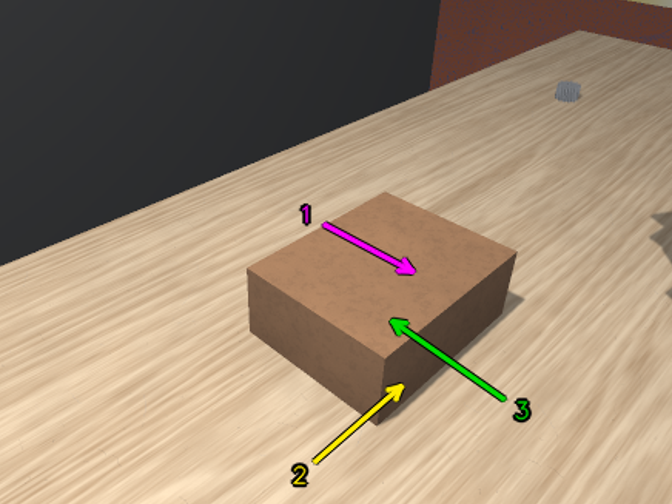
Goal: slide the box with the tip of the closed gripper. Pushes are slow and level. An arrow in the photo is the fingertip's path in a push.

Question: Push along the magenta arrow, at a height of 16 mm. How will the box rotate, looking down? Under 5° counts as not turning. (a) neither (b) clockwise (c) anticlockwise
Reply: b
